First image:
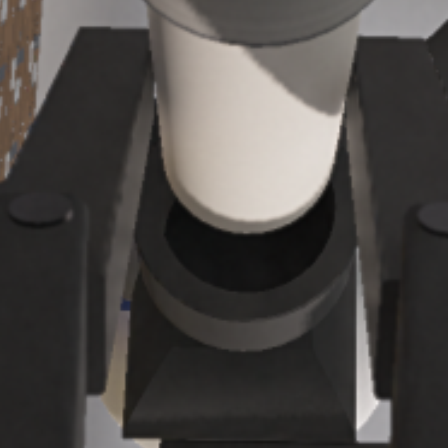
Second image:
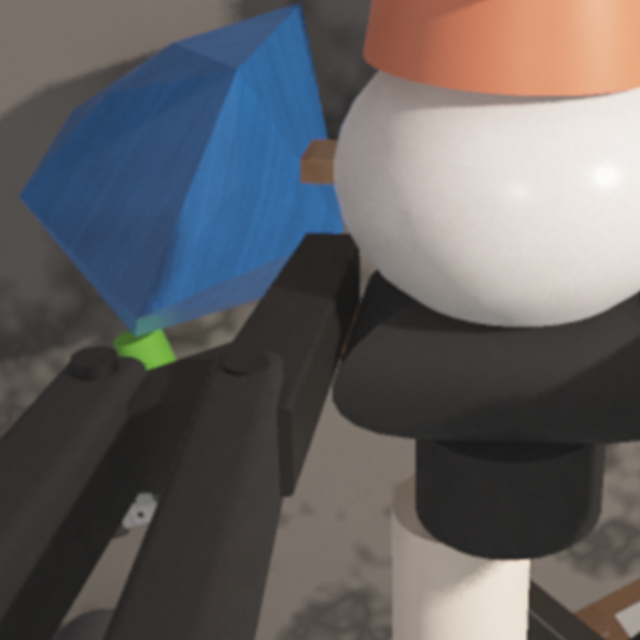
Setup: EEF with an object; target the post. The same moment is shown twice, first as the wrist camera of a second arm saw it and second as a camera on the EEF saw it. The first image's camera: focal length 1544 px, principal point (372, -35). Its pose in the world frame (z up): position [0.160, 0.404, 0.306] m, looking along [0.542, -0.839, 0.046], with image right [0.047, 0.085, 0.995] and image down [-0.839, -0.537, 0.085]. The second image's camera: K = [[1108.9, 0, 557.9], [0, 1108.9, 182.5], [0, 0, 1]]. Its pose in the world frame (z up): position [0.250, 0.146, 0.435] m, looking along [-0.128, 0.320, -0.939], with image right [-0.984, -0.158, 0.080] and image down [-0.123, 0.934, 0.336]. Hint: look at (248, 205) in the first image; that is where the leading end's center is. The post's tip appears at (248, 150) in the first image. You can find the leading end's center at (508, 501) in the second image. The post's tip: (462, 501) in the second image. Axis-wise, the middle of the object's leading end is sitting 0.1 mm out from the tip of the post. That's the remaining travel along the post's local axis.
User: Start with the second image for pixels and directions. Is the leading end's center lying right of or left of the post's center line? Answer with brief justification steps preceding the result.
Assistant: Leading end at (508, 501), post at (462, 501)
Gap along the axis ≈ 0.1 mm
Pushed straight on, it lands at (508, 502)
Its miss has a component of 46.7 px right
Scale that way ≈ 7.08 px/mm
Offset = 46.7 / 7.08 = 6.6 mm
Answer: right
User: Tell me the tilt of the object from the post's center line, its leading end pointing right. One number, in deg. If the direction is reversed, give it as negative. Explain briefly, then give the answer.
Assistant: Leading end at (508, 501)
50 mm back along its center line: (520, 166)
If it were straight, that would be at (520, 166)
The difference has a component of 0.0 px right
At about 7.89 px/mm, that's 0.0 / 7.89 = 0.0 mm
Its tail end leans asin(0.0 / 50) = 0° that way
Answer: 0
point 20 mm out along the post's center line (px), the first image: (246, 202)
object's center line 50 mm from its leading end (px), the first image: (243, 310)
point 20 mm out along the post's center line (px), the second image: (464, 375)
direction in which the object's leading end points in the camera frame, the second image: [-0.04, 0.94, 0.33]
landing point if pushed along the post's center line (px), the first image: (248, 205)
